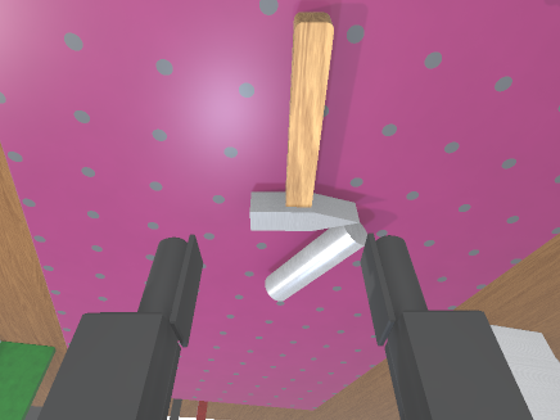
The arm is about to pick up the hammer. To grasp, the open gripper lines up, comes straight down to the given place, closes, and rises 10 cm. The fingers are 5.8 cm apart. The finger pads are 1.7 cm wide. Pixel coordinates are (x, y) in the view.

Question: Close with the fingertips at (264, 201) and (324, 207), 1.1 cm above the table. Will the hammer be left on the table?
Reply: Yes.
